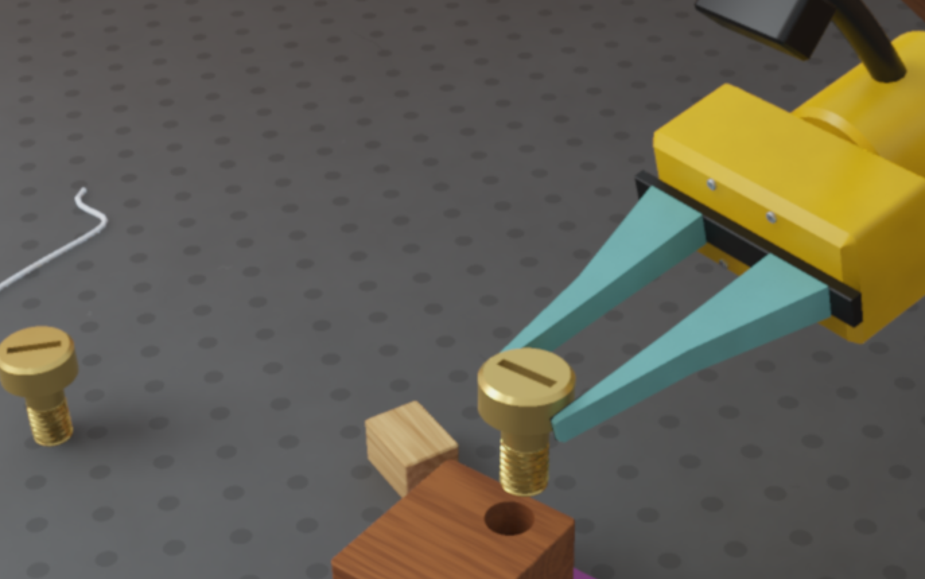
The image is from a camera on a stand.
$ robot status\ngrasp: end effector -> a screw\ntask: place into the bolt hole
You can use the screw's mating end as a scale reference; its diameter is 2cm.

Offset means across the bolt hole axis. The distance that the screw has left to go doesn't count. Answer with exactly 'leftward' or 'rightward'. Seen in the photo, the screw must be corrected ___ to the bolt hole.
leftward

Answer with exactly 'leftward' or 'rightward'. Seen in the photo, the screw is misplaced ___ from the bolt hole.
rightward

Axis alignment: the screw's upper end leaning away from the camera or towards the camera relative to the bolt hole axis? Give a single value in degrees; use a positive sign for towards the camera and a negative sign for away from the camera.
-2

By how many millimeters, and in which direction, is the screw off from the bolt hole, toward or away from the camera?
5.9 mm toward the camera

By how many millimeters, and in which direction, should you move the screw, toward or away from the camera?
5.9 mm away from the camera
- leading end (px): (524, 482)
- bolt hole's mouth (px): (509, 518)
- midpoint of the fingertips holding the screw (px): (521, 405)
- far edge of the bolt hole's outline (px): (509, 501)
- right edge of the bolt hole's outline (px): (534, 518)
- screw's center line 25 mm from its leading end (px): (525, 434)
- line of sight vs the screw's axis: 51 degrees
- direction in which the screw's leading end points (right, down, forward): [0.02, 0.82, 0.57]
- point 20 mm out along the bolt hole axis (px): (509, 482)
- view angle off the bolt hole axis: 47 degrees
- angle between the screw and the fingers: 75 degrees
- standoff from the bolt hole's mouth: 25.2 mm
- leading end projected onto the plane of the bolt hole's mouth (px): (524, 528)
